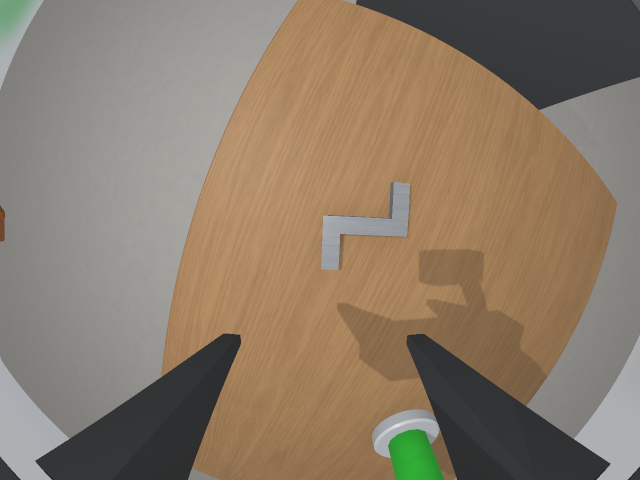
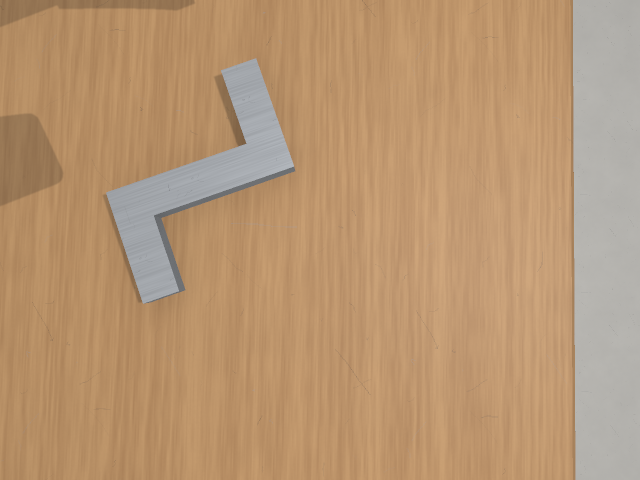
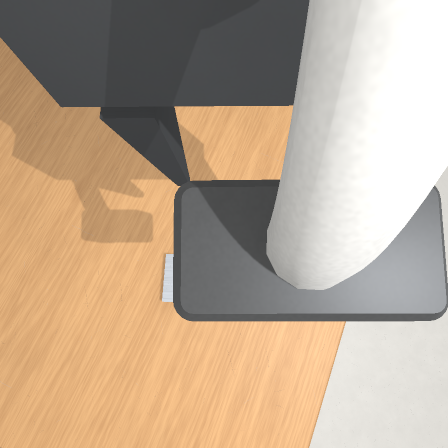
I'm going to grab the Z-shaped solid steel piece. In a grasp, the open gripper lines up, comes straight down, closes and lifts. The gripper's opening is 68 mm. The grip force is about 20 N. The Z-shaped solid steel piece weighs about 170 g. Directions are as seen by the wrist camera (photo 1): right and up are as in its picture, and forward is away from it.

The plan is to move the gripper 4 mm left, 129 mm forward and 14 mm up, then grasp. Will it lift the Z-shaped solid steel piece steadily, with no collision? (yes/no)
no
